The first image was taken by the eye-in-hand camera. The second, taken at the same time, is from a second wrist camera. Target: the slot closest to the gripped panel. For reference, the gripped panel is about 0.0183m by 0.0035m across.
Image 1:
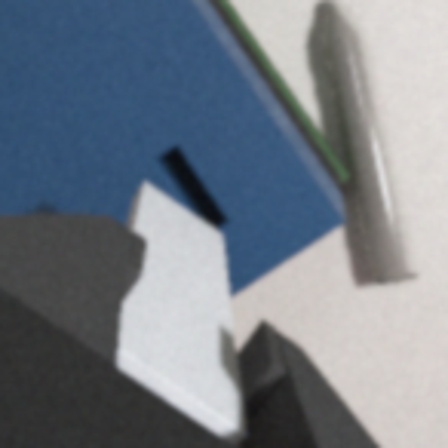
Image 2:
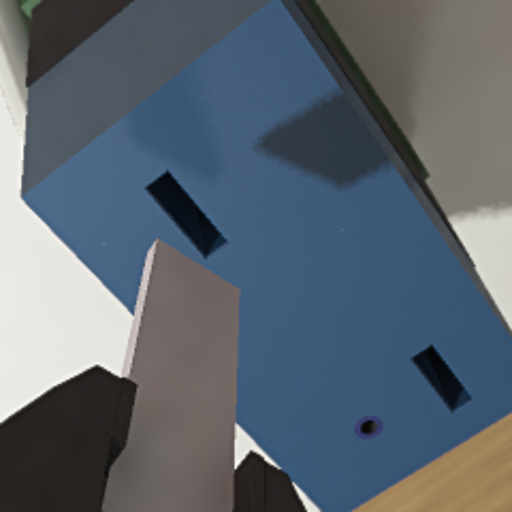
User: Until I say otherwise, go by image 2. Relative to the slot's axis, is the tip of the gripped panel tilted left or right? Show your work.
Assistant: Tip at [194, 271]
50 mm back along its center line: [178, 399]
If it were straight, that would be at [222, 427]
The difference has a component of 38.0 px left
At about 6.56 px/mm, that's 38.0 / 6.56 = 5.8 mm
Its rear end leans asin(5.8 / 50) = 7° that way, so its tip points right
So: Right
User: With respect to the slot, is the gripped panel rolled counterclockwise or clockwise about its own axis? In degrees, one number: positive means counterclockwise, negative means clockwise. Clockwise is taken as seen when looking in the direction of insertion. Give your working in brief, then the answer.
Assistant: Across its tip, its midline runs from [152, 245] to [234, 296]
Matched to the slot, that would run from [163, 233] to [223, 307]
So it's rolled about 20° counterclockwise
So: +20
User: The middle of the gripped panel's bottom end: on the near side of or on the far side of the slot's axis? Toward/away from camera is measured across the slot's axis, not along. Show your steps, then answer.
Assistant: Tip at [194, 271], slot at [188, 215]
Gap along the axis ≈ 28.0 mm
Pushed straight in, it lands at [182, 206]
Its miss has a component of 10.4 px to the near side
Scale that way ≈ 4.43 px/mm
Offset = 10.4 / 4.43 = 2.3 mm
So: Near side
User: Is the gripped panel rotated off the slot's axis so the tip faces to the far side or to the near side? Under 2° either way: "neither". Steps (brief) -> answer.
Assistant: If it were straight, the gripped panel would be seen about 29° from end-on
It's seen about 23° from end-on
Its rear end leans 29 - 23 = 6° to the near side, so its tip points to the far side
So: Far side
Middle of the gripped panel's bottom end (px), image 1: [178, 215]
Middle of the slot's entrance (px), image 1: [191, 190]
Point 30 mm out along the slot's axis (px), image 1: [171, 204]
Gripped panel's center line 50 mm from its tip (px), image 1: [174, 292]
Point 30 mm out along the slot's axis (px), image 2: [201, 286]
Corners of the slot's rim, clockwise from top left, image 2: [146, 188], [168, 171], [227, 242], [206, 257]
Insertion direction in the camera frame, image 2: [-0.13, -0.62, 0.77]
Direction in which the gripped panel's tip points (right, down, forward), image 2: [0.00, -0.54, 0.84]
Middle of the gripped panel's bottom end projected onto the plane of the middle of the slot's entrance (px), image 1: [196, 200]
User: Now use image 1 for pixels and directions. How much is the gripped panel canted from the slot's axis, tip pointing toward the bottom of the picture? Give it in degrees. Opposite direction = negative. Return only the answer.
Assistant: -6
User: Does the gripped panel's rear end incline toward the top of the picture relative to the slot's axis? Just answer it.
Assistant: No
